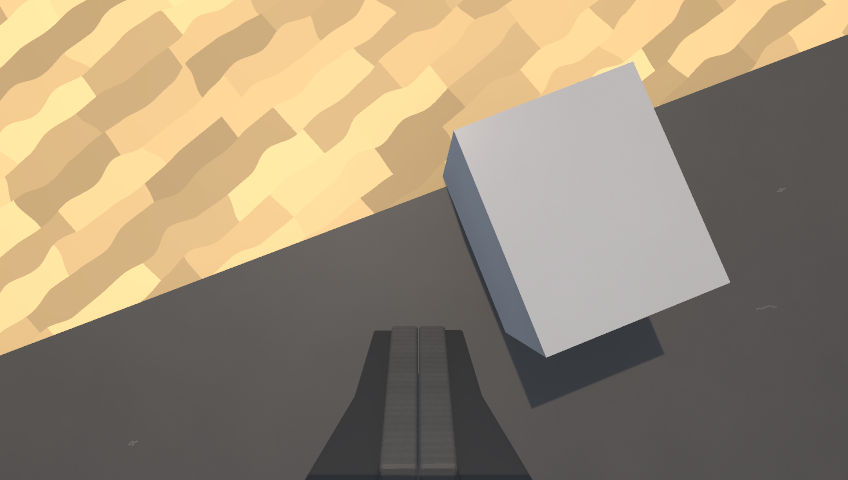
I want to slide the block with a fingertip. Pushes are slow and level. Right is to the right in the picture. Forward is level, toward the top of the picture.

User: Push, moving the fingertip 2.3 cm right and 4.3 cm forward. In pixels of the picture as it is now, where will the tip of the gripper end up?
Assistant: (507, 197)

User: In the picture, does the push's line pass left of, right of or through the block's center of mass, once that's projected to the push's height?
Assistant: Left of it

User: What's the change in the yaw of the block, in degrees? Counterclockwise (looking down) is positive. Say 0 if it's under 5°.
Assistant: -17

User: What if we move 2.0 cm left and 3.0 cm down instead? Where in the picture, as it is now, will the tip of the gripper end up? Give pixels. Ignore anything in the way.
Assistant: (355, 348)

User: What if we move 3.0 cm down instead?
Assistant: (418, 349)
